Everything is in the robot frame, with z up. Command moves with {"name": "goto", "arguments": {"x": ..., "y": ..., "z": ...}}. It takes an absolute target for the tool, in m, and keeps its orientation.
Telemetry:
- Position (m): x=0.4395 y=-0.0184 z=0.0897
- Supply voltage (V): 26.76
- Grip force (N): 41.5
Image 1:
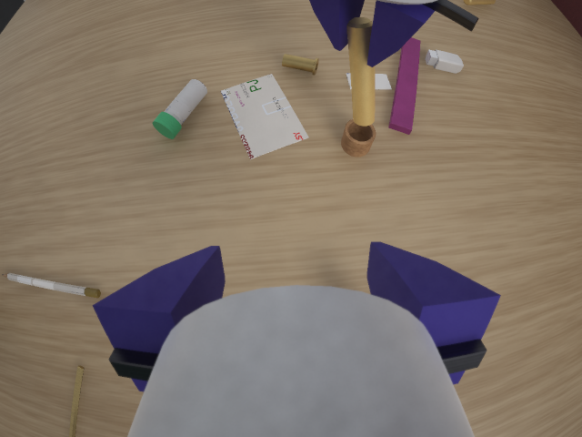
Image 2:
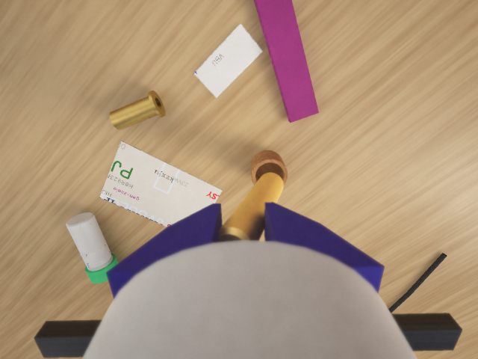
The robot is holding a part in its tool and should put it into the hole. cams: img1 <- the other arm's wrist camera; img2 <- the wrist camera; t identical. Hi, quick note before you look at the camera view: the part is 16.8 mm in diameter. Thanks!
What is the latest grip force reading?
41.5 N
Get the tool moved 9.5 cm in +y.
{"name": "goto", "arguments": {"x": 0.4395, "y": 0.0766, "z": 0.0897}}
